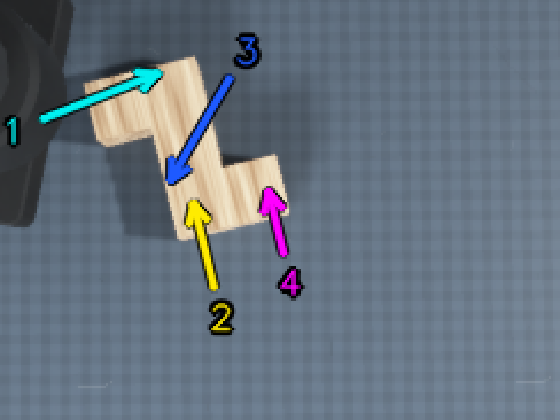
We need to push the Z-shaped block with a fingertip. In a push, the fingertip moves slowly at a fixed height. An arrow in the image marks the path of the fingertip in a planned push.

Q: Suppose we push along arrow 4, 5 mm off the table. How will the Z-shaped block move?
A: It slides, and turns counterclockwise by about 20° (seen from above).
